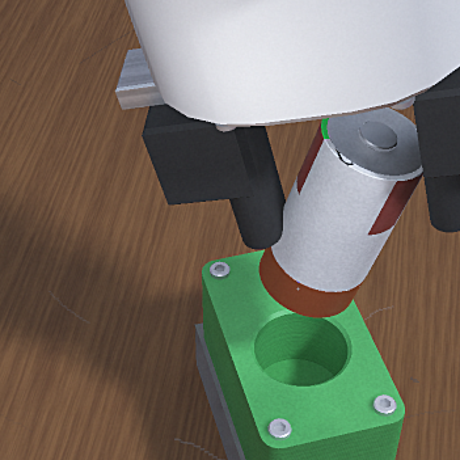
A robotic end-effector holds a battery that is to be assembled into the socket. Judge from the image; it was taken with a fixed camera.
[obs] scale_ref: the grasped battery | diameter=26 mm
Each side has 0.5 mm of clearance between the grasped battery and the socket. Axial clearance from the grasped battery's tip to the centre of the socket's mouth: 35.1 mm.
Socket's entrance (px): (301, 346)
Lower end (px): (306, 279)
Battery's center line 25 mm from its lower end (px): (339, 213)
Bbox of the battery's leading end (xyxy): [258, 241, 353, 318]
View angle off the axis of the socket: 39°
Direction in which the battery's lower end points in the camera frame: [-0.22, 0.62, 0.75]
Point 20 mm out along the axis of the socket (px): (304, 300)
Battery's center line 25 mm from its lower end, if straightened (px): (311, 209)
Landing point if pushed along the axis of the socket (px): (299, 362)
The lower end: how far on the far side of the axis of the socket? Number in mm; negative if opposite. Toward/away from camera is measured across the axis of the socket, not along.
-6.0
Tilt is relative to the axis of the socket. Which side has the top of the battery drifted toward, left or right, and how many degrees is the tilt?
Right, 15°
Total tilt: 15°
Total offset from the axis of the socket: 6.0 mm
